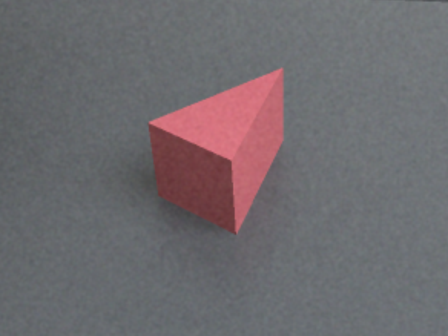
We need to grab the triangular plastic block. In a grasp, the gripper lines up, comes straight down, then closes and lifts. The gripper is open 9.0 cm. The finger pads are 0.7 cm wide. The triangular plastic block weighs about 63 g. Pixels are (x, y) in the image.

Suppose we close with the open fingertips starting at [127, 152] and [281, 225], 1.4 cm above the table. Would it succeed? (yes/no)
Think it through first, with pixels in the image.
Way in: clear.
The fingers overlap it by 2.9 cm from their tips.
Width at the pads: 4.6 cm
Once gripped, the pads press on it head-on.
Weight: about 63 g
Center of mass: [224, 153], 1.9 cm horizontally from the middle of where it's gripped
The pads can hold that.
Answer: yes
